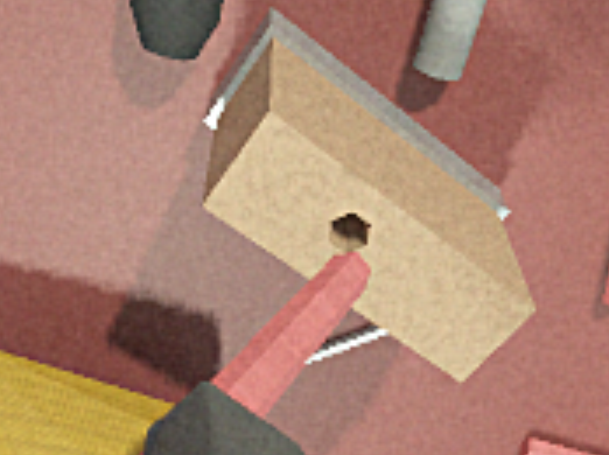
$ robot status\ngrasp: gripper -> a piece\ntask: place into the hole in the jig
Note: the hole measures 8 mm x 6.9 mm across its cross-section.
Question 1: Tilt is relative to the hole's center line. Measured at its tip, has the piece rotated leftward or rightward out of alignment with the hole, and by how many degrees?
Rightward, 16°
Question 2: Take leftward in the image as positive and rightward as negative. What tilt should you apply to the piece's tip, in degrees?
16°
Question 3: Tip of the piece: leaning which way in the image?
Right
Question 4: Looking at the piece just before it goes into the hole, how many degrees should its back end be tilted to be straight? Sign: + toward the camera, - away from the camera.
-13°
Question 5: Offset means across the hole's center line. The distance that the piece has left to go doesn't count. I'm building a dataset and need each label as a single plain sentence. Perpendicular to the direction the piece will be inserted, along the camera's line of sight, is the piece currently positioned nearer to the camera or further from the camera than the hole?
It is positioned nearer to the camera.
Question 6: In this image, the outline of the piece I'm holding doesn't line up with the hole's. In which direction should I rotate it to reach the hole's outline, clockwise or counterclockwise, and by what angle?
Counterclockwise, 8°.
